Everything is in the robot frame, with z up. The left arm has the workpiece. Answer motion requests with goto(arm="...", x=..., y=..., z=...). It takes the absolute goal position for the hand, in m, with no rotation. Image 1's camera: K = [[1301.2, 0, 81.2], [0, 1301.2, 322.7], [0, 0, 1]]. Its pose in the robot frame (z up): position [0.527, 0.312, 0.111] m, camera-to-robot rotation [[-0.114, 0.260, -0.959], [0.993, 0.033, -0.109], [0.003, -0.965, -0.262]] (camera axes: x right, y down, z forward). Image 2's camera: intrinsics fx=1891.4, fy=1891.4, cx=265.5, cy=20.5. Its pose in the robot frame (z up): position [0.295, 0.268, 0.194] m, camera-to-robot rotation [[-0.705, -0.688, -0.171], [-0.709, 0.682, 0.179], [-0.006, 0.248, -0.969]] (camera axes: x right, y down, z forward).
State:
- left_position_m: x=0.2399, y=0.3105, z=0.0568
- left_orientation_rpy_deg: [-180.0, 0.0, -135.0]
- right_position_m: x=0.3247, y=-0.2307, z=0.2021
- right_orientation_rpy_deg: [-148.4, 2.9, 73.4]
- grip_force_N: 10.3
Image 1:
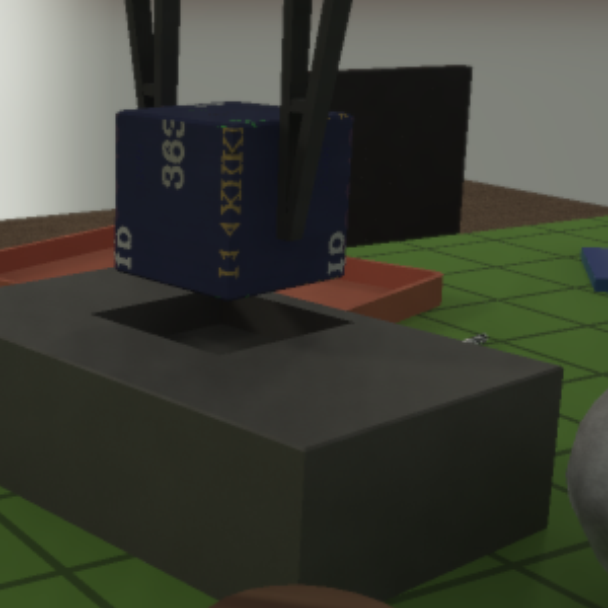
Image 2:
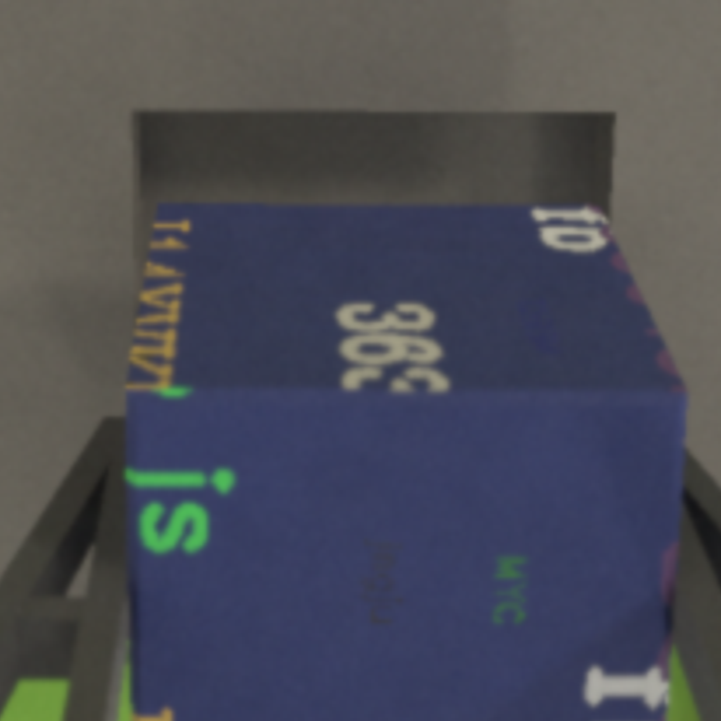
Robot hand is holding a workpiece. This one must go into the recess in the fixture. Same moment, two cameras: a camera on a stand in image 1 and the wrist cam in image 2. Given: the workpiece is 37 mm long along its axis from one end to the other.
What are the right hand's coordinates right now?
x=0.3247, y=-0.2307, z=0.2021

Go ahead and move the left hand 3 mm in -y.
goto(arm="left", x=0.2399, y=0.3075, z=0.0568)
